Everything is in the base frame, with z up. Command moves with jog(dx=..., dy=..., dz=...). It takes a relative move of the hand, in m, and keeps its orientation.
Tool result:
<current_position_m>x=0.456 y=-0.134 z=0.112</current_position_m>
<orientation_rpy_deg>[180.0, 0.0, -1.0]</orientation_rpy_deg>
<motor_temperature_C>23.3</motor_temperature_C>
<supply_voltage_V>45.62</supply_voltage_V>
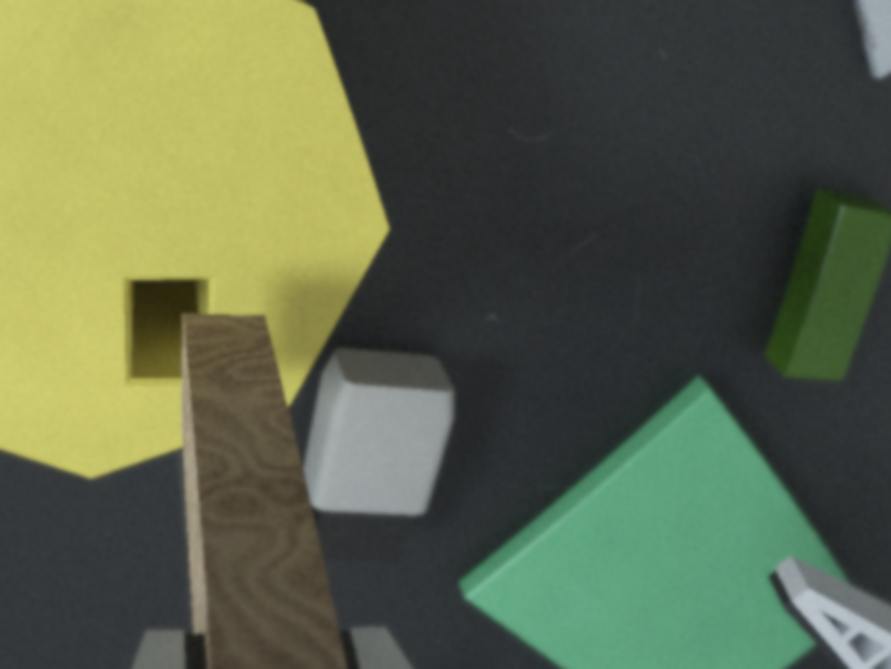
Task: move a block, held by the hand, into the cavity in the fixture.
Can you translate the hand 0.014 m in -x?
jog(dx=-0.014, dy=0.000, dz=0.000)
